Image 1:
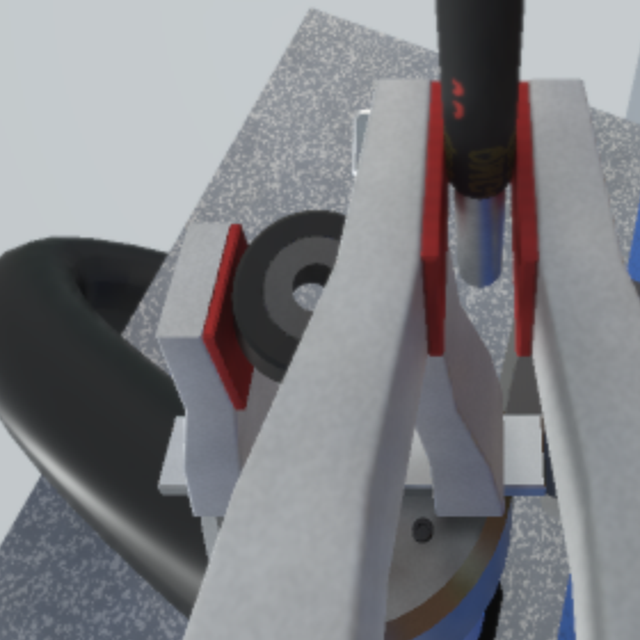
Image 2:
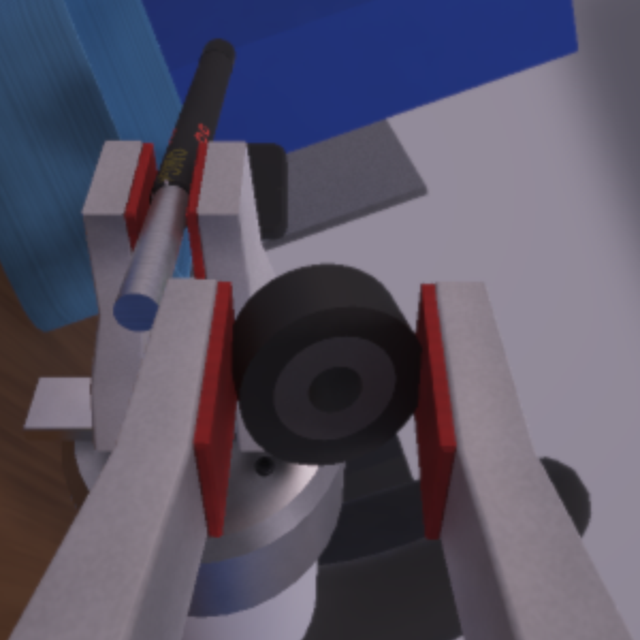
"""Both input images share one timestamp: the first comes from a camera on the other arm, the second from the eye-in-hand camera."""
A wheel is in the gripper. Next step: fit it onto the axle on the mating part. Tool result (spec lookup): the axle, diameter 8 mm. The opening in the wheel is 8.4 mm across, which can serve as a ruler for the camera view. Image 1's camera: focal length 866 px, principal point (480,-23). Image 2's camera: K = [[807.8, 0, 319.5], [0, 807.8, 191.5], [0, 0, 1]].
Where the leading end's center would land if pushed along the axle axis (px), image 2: (315,325)
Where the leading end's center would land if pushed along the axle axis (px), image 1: (313,280)
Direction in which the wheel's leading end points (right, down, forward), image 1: [0.23, -0.56, -0.80]
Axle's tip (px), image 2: (137,312)
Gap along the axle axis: 3.4 mm
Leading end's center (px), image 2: (315,338)
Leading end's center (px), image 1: (315,286)
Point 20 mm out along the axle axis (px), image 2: (110,397)
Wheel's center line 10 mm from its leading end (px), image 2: (329,375)
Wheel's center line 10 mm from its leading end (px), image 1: (311,301)
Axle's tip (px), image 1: (480,265)
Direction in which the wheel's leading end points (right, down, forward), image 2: [-0.23, -0.40, 0.89]
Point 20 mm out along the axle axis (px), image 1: (480,303)

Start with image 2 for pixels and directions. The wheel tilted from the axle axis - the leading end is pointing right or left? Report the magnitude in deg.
Left, 12 degrees

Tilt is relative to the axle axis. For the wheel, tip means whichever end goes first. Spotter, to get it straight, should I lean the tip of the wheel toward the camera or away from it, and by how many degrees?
Toward the camera, 7°

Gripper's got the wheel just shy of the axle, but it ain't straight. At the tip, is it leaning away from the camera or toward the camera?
Away
